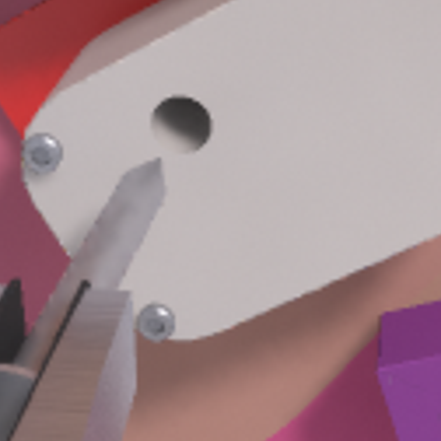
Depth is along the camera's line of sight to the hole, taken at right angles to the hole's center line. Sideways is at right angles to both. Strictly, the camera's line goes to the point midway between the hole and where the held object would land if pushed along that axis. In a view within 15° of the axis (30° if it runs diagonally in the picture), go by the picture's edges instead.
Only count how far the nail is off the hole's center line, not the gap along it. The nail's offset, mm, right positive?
-1 mm

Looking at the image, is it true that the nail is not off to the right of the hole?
Yes

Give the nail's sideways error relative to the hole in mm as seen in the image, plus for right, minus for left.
-1 mm

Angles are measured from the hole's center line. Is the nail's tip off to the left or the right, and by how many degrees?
The right, 2°

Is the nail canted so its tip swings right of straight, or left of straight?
Right

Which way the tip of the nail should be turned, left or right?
It should be turned to the left.

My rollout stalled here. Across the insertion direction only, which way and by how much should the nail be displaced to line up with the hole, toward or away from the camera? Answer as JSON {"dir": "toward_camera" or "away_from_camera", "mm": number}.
{"dir": "toward_camera", "mm": 4}

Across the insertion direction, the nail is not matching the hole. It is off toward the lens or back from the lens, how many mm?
Back from the lens, 4 mm.
